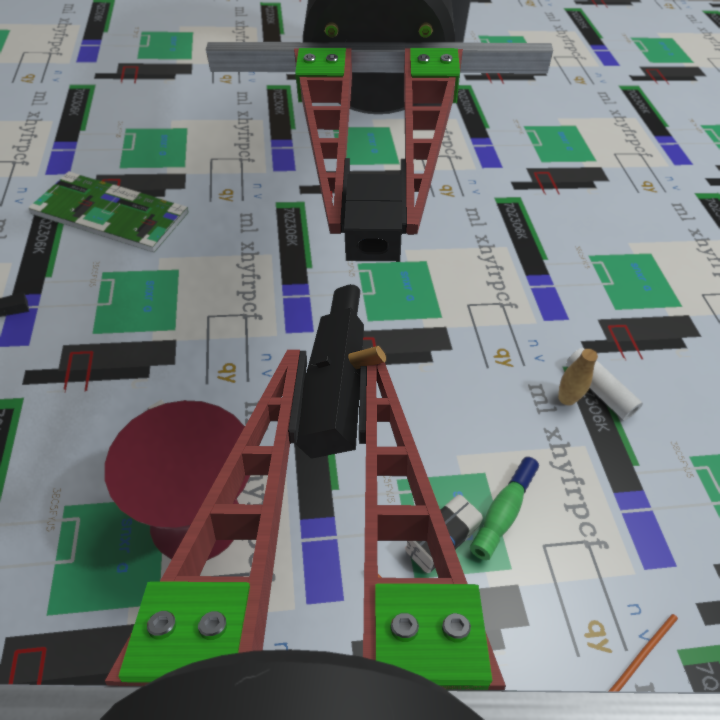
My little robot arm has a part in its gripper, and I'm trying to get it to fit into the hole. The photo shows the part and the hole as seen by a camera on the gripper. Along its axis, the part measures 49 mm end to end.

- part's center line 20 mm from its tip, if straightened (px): (343, 350)
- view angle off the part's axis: 46°
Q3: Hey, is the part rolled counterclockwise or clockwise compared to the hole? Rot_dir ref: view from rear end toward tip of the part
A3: counterclockwise
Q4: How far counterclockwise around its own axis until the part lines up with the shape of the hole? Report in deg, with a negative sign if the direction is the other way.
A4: -28
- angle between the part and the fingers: 16°
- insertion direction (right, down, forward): [0.03, -0.82, 0.58]
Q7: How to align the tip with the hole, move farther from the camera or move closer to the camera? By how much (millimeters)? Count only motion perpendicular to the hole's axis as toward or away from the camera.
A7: 2.0 mm closer
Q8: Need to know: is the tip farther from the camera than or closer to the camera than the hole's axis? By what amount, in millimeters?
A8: 2.0 mm farther
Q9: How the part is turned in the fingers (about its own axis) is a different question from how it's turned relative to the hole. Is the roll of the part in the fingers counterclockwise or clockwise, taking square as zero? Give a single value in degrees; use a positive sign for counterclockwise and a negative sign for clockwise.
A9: 28
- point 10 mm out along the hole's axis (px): (372, 272)
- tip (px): (347, 291)
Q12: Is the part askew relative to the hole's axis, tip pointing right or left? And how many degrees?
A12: 4° right
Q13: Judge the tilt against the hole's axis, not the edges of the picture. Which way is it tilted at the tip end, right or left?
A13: right
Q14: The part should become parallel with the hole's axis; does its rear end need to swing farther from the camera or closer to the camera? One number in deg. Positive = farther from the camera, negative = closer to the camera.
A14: 3
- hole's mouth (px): (372, 246)
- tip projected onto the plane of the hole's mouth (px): (349, 250)
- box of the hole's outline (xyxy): [358, 239, 387, 253]
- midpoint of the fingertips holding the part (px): (333, 356)
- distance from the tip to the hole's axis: 7.0 mm
